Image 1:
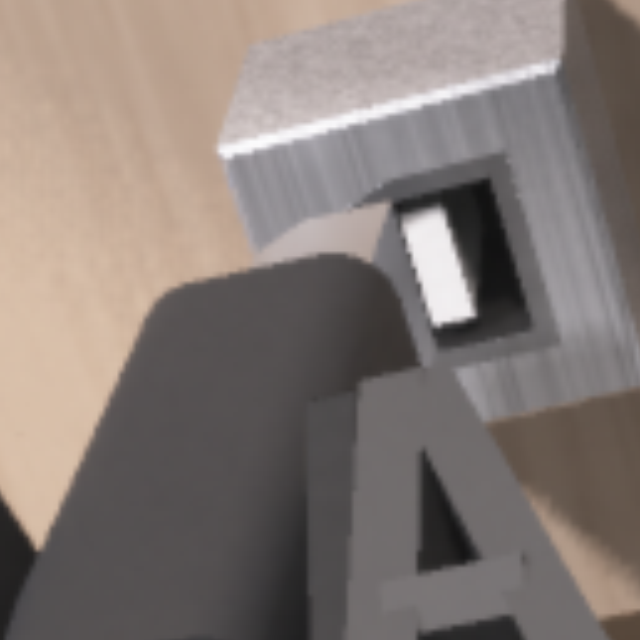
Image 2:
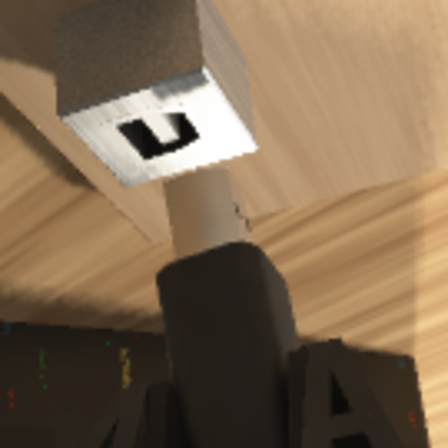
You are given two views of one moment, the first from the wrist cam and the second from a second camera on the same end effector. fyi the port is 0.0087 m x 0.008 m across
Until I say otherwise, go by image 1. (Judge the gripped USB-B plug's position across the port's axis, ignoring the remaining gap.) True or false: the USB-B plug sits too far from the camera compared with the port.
False
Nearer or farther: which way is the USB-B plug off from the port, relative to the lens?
Nearer
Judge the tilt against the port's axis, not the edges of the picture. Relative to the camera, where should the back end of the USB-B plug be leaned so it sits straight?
Toward the camera
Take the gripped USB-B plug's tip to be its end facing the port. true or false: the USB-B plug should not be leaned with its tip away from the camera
false
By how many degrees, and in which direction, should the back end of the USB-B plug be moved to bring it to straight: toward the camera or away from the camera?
2°, toward the camera
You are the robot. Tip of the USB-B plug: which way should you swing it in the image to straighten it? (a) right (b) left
b
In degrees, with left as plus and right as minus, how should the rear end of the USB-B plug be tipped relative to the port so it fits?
-3°
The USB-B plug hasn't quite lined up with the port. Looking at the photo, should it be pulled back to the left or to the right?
It should be pulled back to the right.
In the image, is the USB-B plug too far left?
Yes
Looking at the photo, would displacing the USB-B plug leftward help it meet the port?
No
